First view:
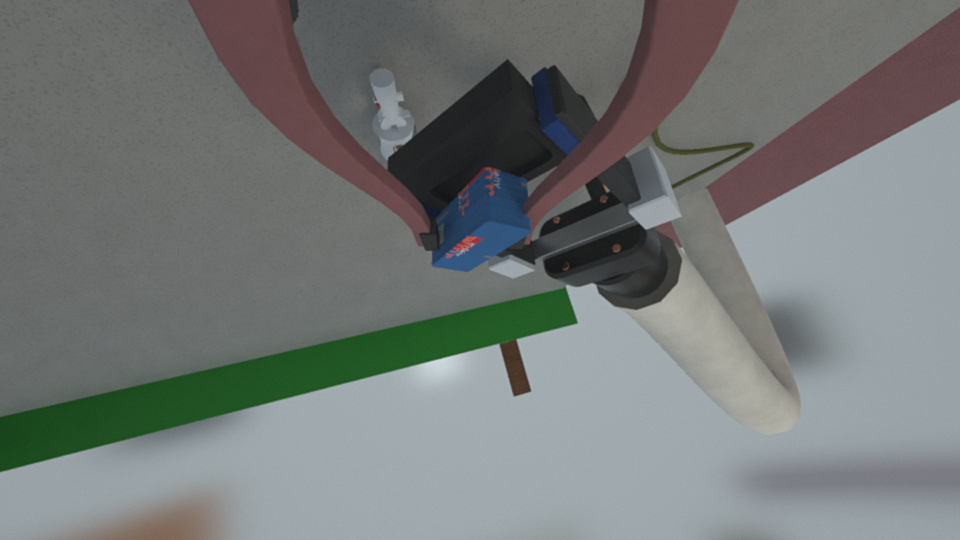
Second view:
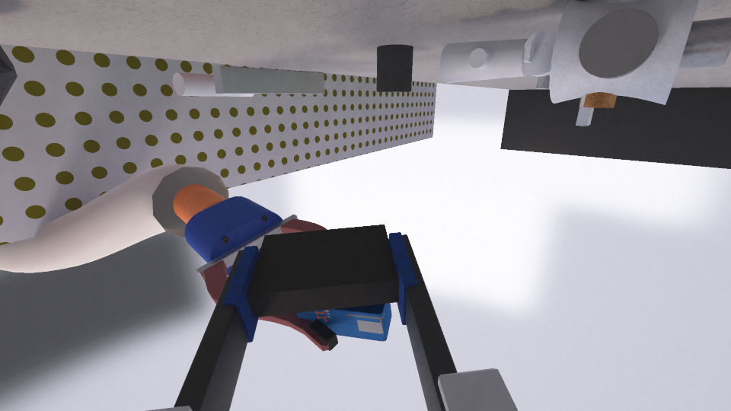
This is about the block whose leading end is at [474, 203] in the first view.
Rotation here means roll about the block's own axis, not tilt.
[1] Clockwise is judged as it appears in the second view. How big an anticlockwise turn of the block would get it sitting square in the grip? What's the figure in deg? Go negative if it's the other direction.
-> -29
